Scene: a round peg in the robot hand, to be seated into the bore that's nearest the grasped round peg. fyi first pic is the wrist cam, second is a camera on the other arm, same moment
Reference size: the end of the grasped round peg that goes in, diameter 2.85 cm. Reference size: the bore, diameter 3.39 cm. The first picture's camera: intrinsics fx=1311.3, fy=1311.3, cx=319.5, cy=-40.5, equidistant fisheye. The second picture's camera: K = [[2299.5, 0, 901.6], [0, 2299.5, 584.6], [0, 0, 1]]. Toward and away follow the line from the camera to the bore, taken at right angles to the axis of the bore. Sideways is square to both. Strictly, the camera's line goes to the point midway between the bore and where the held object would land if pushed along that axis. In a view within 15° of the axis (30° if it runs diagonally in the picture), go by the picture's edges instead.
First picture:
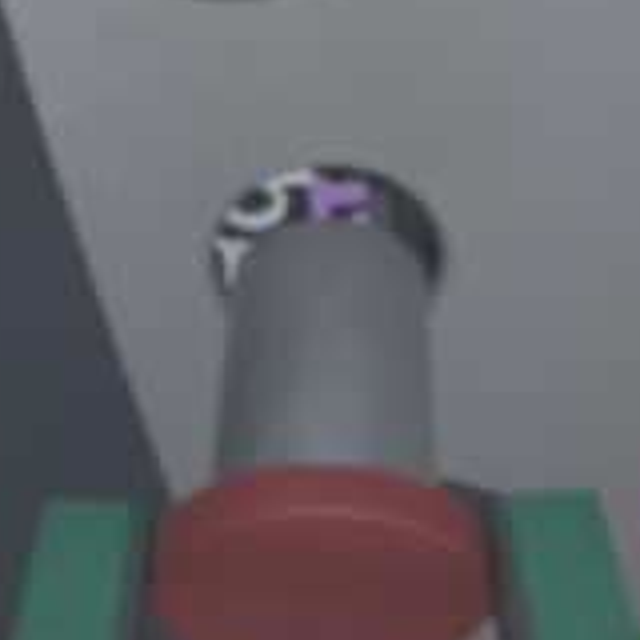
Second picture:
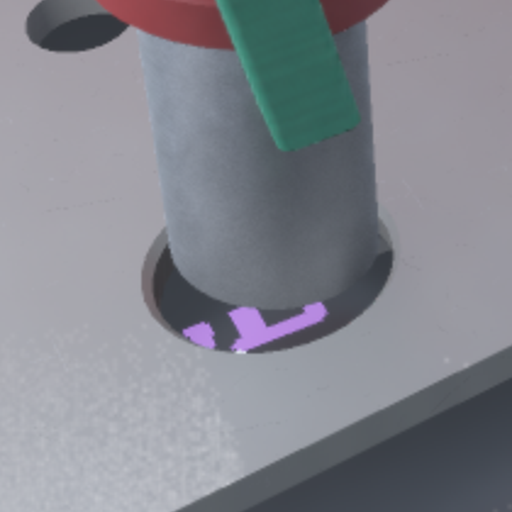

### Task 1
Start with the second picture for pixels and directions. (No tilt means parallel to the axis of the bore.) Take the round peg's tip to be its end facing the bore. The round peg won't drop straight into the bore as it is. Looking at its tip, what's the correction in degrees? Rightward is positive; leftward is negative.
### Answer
+9°
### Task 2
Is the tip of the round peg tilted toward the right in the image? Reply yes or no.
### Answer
no
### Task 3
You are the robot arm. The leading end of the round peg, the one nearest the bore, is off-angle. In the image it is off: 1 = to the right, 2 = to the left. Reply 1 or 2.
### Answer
2
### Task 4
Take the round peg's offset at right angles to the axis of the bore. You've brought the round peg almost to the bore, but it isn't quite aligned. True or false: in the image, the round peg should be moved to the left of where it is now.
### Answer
True
